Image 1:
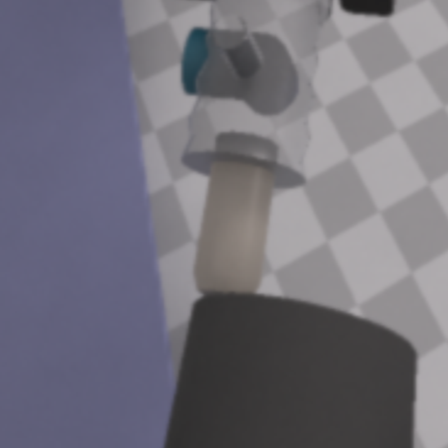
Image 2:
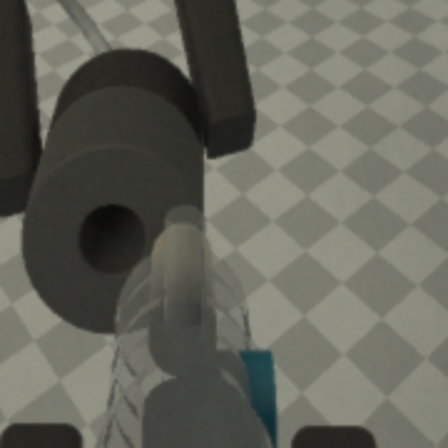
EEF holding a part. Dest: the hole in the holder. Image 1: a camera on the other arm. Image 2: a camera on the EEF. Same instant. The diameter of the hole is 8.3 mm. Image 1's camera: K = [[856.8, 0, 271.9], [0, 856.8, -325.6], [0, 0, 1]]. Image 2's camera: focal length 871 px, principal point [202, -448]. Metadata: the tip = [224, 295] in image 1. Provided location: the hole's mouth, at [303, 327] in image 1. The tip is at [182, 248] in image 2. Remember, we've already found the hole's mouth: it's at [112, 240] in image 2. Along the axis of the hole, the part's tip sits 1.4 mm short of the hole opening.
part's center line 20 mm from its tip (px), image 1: [254, 92]
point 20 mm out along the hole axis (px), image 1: [329, 118]
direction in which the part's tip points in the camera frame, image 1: [-0.15, 0.73, -0.67]
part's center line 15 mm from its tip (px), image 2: [182, 342]
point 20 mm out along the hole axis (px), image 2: [92, 387]
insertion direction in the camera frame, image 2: [0.00, 0.06, 1.00]
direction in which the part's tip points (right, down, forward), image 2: [-0.02, 0.14, 0.99]
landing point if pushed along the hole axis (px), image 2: [182, 240]
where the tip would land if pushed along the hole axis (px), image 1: [221, 311]
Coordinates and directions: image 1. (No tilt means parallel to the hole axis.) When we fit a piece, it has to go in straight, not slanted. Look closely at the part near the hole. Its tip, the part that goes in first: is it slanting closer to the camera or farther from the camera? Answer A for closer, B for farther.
B
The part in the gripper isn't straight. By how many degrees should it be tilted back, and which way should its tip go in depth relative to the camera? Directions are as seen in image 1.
5°, tip toward the camera
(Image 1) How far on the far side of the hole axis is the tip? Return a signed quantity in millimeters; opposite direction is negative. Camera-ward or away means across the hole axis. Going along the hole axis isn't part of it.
+2
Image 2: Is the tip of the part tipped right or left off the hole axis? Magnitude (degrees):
1° left
